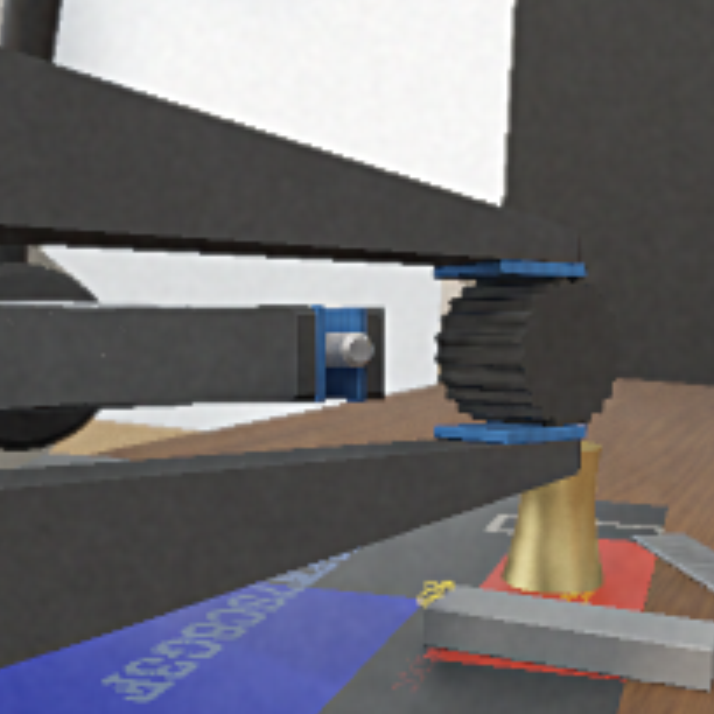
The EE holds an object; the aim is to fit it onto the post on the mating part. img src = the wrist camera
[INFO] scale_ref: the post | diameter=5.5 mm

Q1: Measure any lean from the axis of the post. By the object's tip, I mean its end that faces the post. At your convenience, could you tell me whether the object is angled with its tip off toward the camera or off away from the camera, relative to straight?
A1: Toward
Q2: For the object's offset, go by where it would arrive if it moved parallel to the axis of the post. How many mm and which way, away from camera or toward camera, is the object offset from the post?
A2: 6.5 mm away from the camera.
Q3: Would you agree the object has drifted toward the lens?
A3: No
